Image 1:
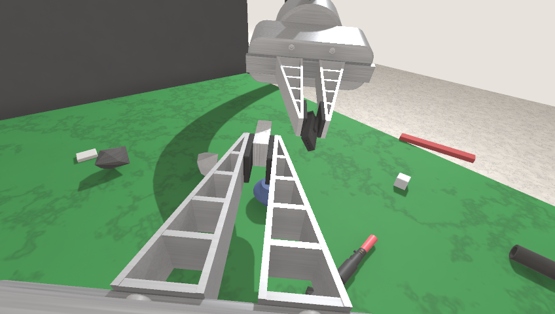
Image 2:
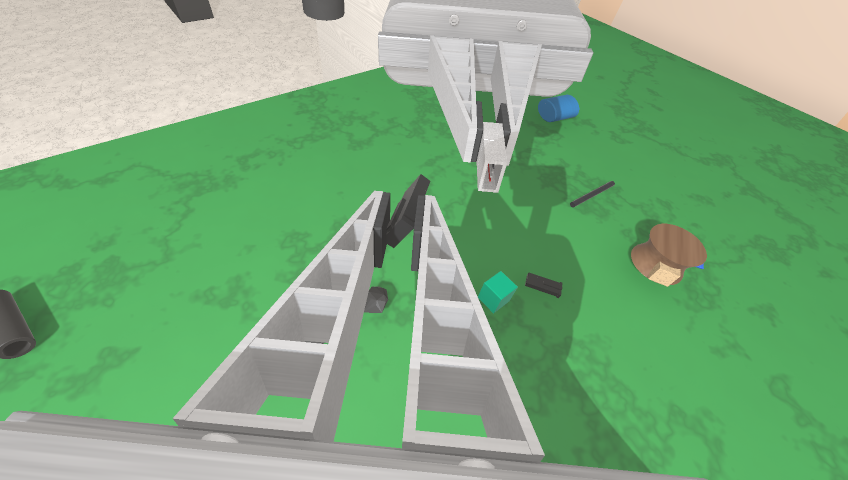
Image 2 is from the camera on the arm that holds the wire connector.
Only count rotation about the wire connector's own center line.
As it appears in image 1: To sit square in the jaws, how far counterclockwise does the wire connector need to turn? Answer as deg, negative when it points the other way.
-31
